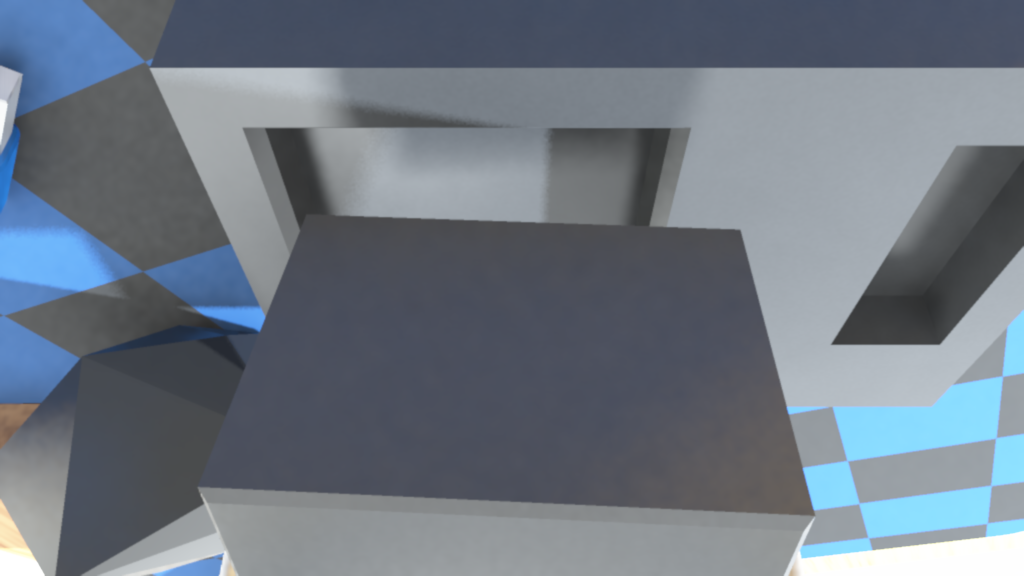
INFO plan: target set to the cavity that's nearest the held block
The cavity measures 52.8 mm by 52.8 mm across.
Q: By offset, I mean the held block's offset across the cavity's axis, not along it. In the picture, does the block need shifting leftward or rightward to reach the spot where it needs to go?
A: It needs shifting leftward.

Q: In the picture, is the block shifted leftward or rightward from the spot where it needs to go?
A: It's shifted rightward.

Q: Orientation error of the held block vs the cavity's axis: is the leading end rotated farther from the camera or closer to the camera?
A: farther

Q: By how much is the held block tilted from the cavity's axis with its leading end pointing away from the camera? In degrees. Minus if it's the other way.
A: +13

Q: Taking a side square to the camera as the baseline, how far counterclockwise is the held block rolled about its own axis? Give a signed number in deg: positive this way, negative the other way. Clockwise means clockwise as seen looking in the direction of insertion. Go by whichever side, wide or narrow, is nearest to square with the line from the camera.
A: +2

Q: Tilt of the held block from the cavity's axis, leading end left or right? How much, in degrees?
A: right, 3°

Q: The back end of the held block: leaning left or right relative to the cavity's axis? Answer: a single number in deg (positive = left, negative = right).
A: +3

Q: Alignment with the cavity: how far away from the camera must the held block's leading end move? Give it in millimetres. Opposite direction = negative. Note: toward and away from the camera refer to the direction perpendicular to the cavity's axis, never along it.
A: +1

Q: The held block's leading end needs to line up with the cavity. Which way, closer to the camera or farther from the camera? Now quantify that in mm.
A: farther, 1 mm
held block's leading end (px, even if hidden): (519,364)
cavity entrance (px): (475,261)
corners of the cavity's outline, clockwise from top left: (262,139), (672,139), (625,348), (335,348)
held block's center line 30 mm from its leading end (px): (507,557)
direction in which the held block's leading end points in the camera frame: [0.05, -0.67, 0.74]
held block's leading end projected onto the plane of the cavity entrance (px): (518,260)
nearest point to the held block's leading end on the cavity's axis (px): (471,365)
